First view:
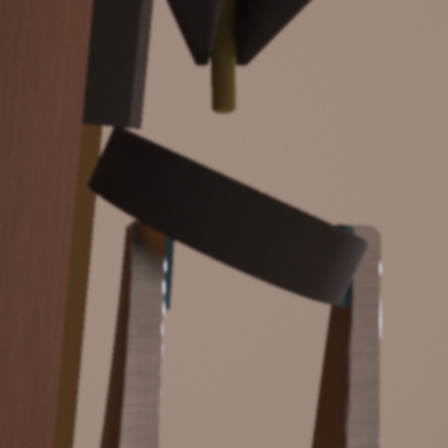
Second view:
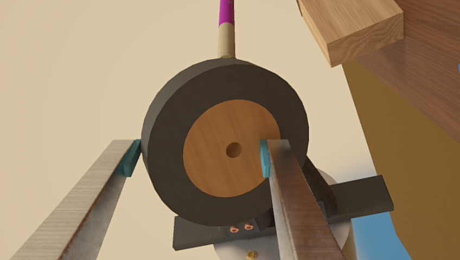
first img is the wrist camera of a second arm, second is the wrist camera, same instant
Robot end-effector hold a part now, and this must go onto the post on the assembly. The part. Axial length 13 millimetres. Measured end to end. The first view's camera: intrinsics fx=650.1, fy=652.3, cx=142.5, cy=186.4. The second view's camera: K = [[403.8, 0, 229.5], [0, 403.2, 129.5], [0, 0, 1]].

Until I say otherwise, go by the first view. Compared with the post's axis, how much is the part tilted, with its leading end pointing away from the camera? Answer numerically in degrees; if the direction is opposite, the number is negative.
-8
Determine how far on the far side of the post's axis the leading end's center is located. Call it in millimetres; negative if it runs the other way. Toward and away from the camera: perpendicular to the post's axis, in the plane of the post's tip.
-2
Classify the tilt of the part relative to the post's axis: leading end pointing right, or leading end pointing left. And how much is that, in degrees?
right, 26 degrees
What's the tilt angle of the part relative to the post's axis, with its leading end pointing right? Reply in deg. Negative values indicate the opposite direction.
26
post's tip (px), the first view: (223,111)
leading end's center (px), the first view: (238,180)
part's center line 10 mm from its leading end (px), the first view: (217,227)
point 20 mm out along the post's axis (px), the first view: (225,210)
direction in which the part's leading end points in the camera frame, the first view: [0.42, -0.91, -0.07]
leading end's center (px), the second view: (220,136)
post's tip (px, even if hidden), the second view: (225,105)
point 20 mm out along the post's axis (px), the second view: (224,139)
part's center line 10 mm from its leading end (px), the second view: (230,147)
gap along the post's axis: 14 mm
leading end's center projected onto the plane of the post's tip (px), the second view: (221,112)
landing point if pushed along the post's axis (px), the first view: (237,108)
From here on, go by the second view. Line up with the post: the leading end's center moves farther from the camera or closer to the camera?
closer
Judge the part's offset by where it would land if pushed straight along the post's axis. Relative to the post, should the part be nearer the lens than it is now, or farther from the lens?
Nearer
